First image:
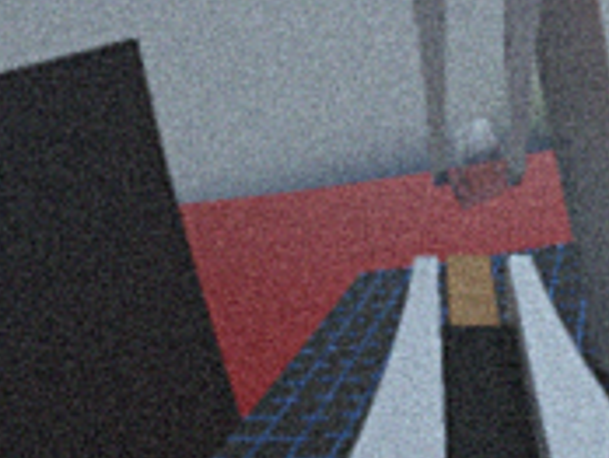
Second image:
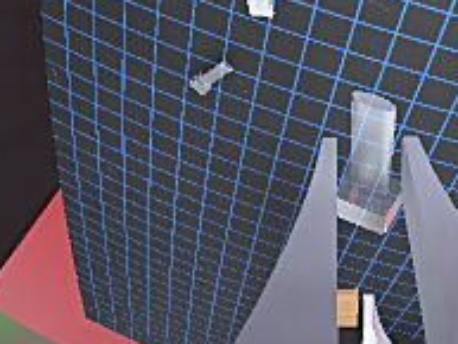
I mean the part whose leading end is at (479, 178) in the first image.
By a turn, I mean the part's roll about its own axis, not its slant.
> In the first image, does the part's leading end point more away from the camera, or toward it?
toward
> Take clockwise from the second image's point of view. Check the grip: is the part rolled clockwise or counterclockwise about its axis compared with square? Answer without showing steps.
clockwise
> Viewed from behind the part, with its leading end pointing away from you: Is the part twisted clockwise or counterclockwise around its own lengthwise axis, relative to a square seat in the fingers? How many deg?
clockwise, 28 degrees
